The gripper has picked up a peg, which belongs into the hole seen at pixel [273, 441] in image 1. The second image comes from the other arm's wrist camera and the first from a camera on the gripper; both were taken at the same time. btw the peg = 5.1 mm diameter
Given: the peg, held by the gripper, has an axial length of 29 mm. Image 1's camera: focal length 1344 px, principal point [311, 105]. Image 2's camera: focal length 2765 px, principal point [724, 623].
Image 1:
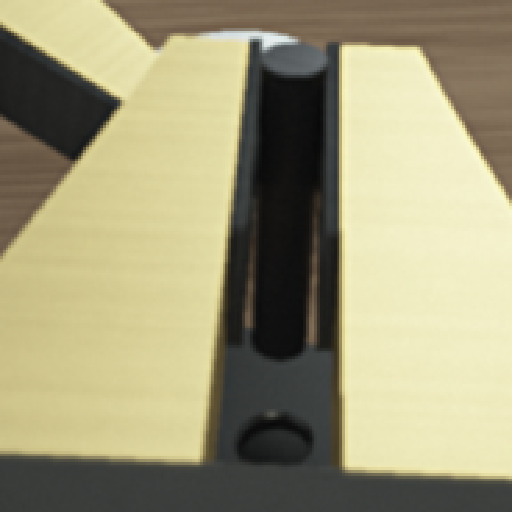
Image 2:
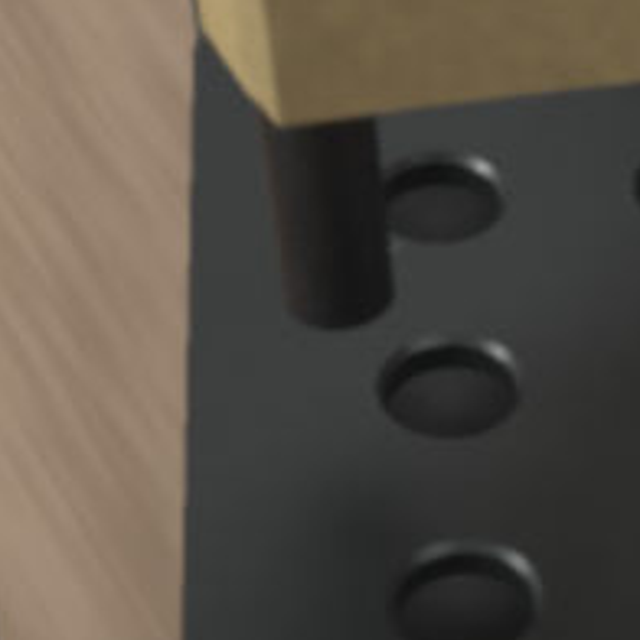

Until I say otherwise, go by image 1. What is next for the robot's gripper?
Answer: Tilt the peg's upper end 5 degrees left, pivoting on its lower end. Shift the peg 1 mm left and 5 mm towards the camera. Then slide it straight in.
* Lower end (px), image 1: [279, 340]
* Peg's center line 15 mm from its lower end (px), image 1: [286, 207]
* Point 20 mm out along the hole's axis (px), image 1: [261, 268]
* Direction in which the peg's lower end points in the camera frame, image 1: [-0.05, 0.83, 0.55]
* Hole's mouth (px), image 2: [450, 385]
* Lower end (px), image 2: [339, 295]
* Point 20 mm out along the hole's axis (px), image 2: [435, 56]
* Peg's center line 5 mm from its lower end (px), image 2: [328, 208]
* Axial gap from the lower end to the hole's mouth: 7 mm
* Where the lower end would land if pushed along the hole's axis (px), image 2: [349, 407]
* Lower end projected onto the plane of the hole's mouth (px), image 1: [283, 399]
